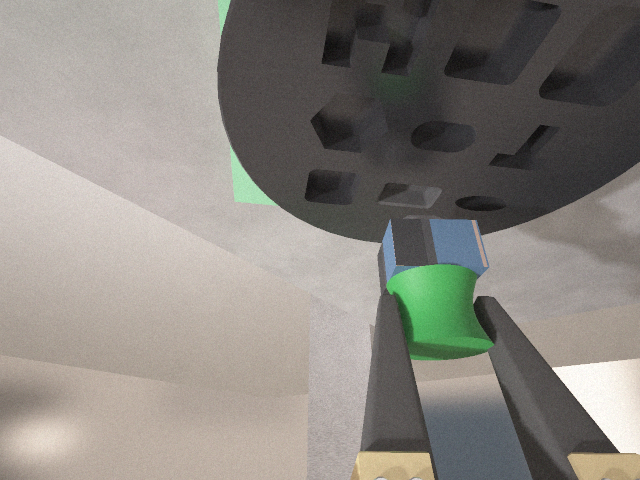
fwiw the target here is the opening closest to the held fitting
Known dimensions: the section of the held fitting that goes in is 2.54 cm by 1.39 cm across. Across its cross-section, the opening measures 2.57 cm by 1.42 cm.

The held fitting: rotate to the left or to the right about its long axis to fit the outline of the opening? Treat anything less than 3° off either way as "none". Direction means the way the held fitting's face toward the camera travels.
Right

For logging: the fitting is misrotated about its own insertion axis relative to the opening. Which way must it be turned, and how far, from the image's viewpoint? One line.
clockwise 7 degrees

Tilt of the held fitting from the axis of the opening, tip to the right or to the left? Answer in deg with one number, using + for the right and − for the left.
0

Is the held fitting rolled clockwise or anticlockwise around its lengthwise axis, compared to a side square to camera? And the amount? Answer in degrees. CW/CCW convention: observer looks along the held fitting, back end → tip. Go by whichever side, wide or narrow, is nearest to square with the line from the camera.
21° clockwise

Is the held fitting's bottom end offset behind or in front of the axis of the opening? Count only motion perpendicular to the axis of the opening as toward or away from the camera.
In front

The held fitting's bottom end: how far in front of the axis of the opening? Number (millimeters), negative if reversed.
5.1

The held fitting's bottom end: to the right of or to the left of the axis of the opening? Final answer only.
Right
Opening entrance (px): [408, 196]
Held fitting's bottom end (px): [419, 219]
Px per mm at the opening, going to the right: 2.2
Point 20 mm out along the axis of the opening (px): [414, 232]
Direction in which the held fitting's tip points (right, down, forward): [0.00, -0.86, 0.52]
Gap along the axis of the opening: 17.3 mm
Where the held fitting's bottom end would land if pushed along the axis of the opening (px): [414, 188]
